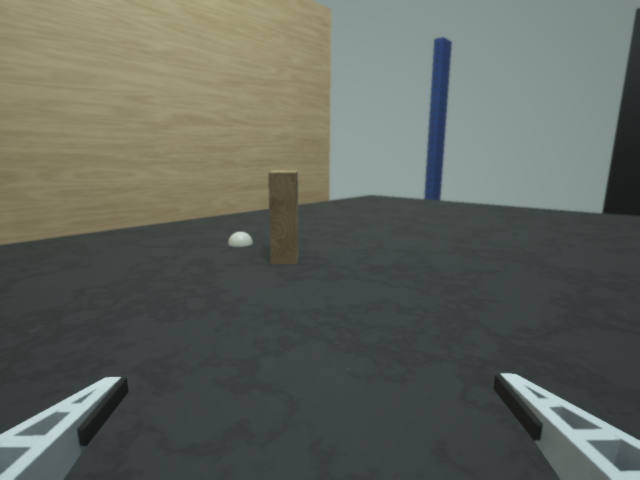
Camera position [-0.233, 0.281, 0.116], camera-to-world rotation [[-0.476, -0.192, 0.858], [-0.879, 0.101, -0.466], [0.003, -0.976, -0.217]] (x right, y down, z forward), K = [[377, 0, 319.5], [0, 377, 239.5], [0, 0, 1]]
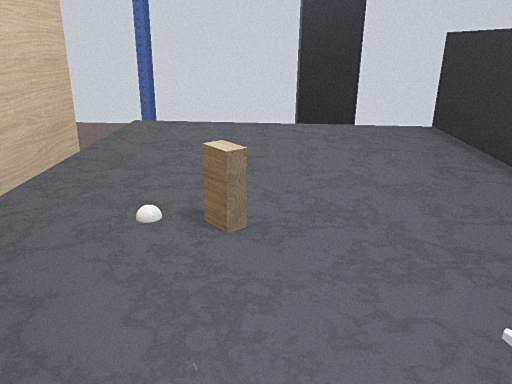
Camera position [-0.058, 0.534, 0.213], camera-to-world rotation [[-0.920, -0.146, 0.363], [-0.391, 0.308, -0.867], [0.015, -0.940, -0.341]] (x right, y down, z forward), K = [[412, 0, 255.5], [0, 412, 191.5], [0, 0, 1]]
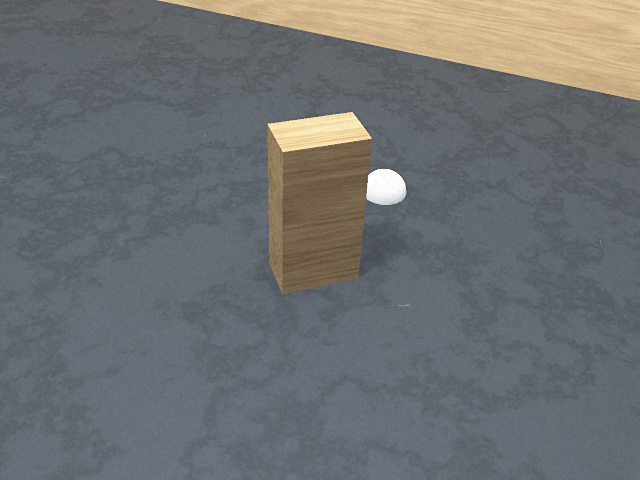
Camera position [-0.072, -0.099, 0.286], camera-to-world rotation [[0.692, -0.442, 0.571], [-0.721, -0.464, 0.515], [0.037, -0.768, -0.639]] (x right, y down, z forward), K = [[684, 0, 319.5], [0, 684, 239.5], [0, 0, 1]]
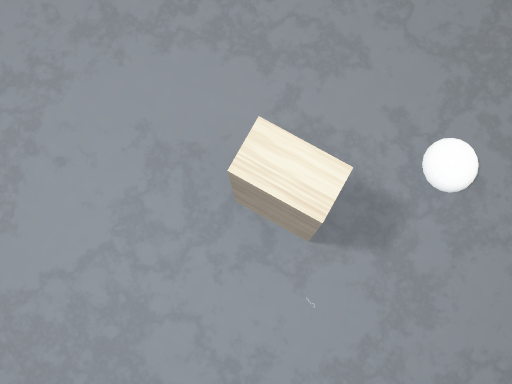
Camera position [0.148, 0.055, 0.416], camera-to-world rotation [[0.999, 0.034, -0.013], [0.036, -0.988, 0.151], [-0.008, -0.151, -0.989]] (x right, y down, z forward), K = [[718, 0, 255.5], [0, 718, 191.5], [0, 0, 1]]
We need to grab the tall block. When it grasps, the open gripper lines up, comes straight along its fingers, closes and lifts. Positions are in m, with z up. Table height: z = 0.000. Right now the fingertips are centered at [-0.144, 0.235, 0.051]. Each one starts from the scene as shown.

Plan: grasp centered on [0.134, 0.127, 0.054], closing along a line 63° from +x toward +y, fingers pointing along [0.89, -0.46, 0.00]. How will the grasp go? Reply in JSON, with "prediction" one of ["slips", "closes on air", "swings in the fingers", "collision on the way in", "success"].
{"prediction": "closes on air"}

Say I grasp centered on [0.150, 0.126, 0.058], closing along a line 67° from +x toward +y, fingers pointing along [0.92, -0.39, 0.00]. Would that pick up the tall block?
Yes.

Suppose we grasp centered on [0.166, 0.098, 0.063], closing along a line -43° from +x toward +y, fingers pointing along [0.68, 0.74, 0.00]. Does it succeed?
No

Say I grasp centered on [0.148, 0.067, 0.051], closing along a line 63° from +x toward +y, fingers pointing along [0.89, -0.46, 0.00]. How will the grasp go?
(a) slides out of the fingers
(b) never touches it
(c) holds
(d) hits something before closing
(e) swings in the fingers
d

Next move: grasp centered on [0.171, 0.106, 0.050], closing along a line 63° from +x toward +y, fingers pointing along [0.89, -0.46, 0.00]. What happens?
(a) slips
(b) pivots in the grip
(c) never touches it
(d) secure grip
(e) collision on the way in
d

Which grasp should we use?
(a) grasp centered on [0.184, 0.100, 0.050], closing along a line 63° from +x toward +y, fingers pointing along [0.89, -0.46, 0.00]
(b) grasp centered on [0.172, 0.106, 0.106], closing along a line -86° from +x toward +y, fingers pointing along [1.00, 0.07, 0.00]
(a)

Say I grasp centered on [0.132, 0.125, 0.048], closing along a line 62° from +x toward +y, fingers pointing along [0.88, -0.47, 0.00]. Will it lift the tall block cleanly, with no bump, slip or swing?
No.
